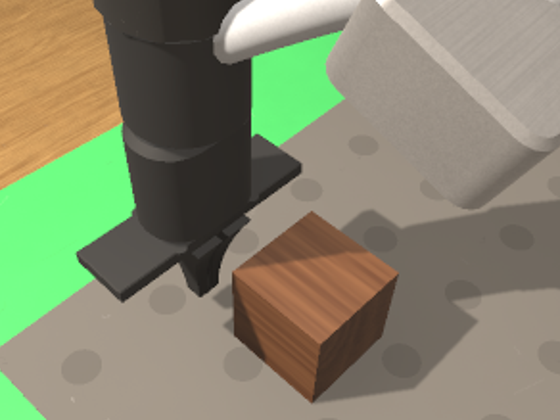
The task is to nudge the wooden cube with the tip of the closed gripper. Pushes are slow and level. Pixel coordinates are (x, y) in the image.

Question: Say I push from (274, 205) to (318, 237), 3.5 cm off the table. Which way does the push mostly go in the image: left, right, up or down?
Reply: right

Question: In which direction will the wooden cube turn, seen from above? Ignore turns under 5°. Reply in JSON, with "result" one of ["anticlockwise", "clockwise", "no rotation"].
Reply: {"result": "clockwise"}
